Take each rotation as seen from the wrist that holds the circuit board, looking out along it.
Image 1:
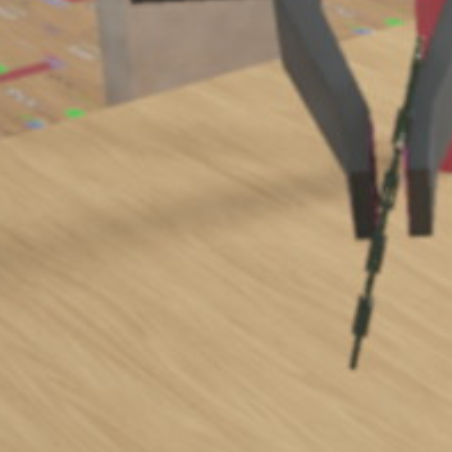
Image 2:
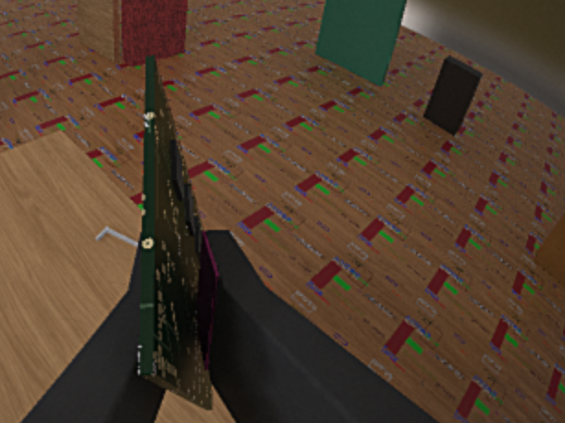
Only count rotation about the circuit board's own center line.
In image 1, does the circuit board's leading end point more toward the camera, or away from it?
Toward
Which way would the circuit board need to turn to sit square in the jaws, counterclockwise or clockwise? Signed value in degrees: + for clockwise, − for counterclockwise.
+15
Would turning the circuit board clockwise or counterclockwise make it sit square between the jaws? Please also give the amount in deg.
15° clockwise
